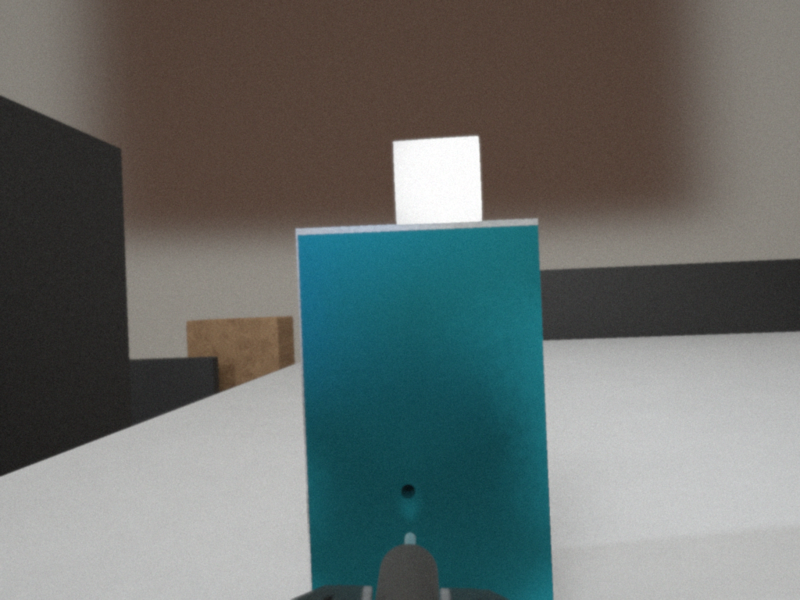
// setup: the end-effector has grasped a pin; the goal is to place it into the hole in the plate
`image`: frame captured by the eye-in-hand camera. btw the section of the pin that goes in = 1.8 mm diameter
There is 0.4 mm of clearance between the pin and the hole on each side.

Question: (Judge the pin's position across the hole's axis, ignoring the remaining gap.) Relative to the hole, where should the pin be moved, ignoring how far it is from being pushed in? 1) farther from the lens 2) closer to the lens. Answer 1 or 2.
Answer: 2

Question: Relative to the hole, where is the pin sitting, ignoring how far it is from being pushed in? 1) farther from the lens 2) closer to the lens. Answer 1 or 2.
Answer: 1
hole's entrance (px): (408,491)
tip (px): (410,532)
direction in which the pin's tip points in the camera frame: [0.03, 0.00, 1.00]
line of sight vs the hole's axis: 15.4°
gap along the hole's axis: 3 mm
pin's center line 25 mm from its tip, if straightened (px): (410,592)
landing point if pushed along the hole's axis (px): (410,526)
